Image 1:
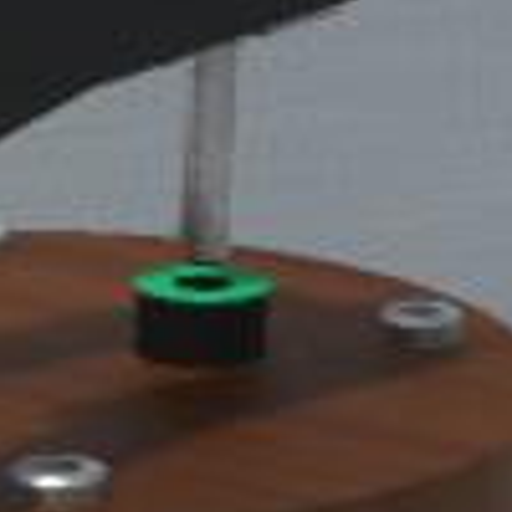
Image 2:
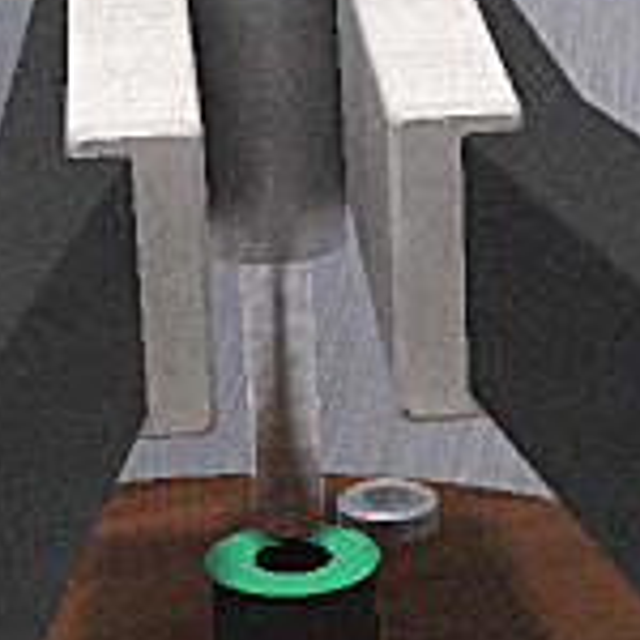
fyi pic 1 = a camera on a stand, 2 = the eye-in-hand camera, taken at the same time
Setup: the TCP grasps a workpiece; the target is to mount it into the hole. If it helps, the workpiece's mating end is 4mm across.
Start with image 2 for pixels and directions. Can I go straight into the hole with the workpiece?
Yes. It's lined up and straight, so guide it straight in.
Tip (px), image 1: (203, 262)
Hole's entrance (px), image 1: (202, 283)
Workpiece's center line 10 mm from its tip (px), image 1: (208, 131)
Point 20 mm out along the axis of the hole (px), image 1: (213, 21)
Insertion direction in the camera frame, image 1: [-0.05, 1.00, 0.08]
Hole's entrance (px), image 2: (292, 558)
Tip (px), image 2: (289, 533)
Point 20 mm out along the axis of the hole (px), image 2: (275, 235)
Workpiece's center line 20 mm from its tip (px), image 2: (271, 208)
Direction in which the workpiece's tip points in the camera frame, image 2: [0.06, 0.98, 0.21]
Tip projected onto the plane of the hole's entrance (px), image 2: (291, 558)
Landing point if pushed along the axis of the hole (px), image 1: (202, 283)
